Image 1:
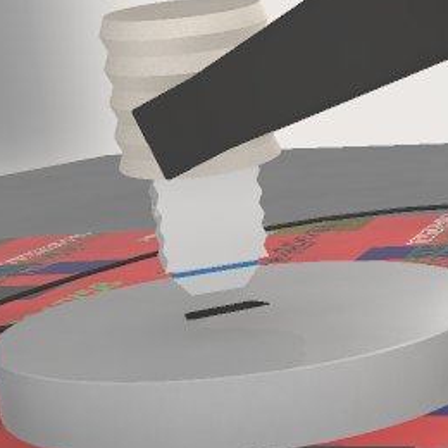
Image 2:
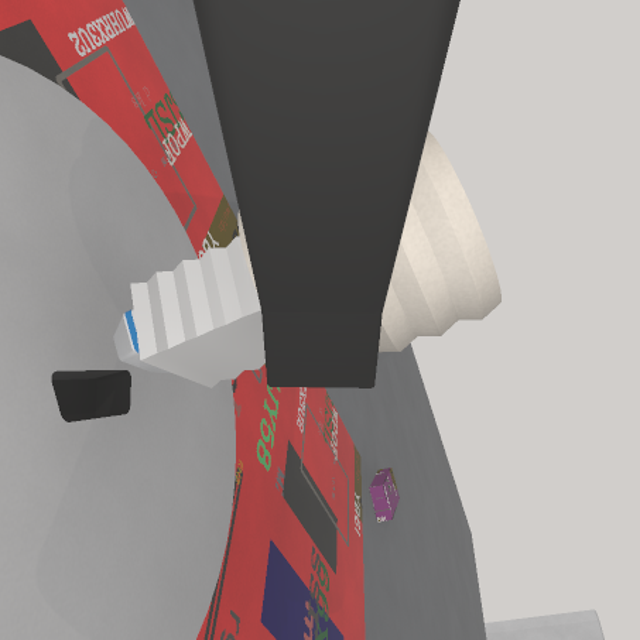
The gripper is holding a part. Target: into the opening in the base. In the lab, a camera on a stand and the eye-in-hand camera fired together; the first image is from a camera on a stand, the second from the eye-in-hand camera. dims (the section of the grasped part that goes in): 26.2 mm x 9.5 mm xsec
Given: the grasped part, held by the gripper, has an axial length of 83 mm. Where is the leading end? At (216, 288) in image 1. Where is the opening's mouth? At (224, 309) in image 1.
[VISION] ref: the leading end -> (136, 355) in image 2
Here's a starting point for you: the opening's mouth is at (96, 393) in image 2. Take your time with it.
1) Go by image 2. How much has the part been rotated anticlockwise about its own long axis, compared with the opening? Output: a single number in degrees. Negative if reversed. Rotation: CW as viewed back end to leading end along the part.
-12.6
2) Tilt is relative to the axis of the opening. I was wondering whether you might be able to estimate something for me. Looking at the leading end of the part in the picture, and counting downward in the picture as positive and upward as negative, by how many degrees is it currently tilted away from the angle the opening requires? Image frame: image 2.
+7.4°
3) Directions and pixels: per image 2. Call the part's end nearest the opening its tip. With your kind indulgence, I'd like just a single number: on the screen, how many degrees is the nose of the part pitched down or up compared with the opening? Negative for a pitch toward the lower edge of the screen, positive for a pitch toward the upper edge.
-7.4°
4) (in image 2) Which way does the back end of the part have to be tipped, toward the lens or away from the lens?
Toward the lens
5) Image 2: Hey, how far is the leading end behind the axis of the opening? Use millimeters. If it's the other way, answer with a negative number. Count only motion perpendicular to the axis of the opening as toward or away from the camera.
+5.3
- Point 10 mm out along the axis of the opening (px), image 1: (220, 277)
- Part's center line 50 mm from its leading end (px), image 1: (196, 124)
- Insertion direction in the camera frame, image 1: [0.11, 0.96, 0.24]
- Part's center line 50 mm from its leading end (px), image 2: (326, 275)
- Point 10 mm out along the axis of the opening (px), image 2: (134, 384)
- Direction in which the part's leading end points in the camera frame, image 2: [-0.91, 0.39, 0.13]
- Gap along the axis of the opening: 8.6 mm
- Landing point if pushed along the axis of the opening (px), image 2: (105, 363)
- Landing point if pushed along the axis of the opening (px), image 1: (220, 315)
